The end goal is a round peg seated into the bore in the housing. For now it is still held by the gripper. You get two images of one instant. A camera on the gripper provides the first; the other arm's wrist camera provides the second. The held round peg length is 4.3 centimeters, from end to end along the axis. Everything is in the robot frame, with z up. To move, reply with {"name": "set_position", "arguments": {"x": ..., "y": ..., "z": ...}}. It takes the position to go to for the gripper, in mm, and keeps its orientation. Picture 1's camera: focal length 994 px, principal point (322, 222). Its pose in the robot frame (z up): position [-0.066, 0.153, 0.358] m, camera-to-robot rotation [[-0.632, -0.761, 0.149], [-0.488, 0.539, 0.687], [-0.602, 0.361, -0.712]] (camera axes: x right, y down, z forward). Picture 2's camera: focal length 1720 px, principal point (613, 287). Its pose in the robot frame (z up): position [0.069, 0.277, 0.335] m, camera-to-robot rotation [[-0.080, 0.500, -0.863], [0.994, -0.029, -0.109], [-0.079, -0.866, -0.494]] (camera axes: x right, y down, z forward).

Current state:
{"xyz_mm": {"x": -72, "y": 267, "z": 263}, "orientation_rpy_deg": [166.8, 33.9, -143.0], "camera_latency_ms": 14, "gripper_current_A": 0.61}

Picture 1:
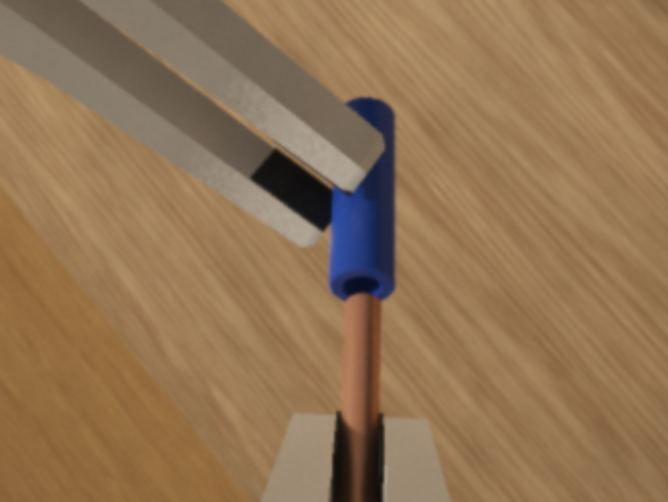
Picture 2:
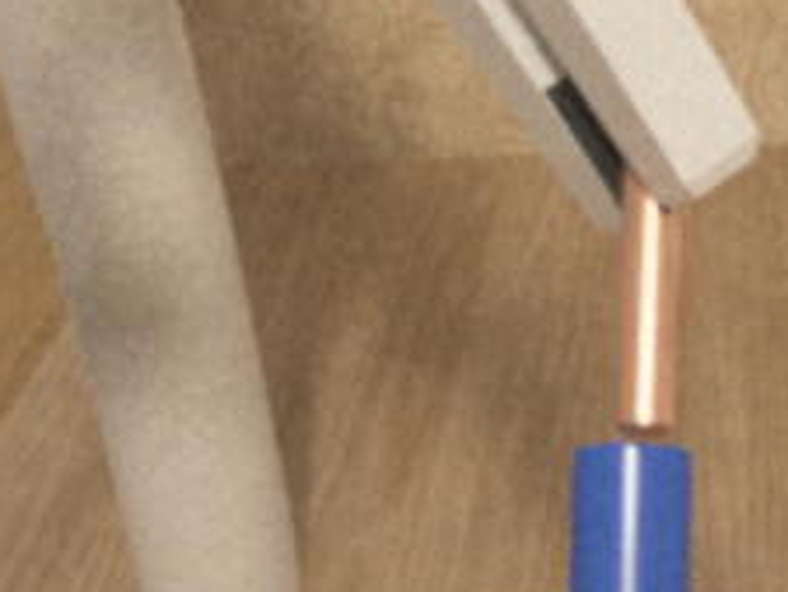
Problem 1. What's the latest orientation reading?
[166.8, 33.9, -143.0]

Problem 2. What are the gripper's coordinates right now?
{"x": -72, "y": 267, "z": 263}
